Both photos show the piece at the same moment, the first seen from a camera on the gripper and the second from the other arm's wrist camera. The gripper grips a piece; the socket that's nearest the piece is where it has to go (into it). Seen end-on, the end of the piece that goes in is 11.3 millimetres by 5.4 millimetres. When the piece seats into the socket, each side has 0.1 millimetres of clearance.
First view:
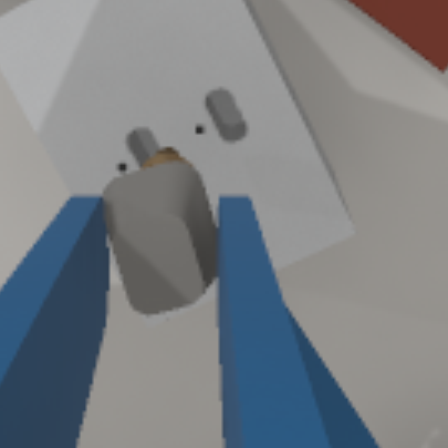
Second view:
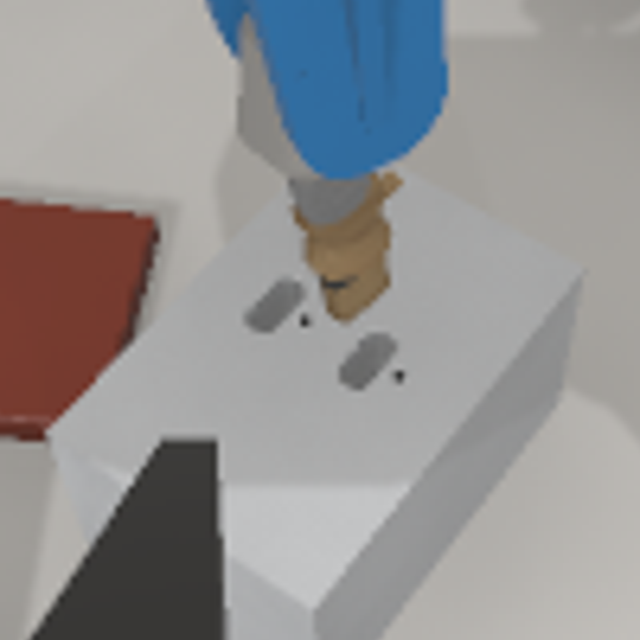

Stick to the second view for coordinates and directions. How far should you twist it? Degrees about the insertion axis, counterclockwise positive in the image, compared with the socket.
+11
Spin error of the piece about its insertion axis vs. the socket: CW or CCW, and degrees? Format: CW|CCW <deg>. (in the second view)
CW 11
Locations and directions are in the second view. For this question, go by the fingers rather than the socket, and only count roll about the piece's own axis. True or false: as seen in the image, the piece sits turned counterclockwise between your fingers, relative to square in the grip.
True
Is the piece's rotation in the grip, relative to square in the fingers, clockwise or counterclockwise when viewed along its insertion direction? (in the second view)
Counterclockwise
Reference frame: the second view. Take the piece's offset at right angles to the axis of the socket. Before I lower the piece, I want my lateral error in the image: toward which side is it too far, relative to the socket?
The left.
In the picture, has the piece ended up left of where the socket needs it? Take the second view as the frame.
Yes
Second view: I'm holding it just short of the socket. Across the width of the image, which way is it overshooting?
To the left.
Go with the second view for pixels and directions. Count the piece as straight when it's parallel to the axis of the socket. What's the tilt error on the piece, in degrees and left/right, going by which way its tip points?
6° right
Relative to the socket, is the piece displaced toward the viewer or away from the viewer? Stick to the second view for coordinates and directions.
Away from the viewer
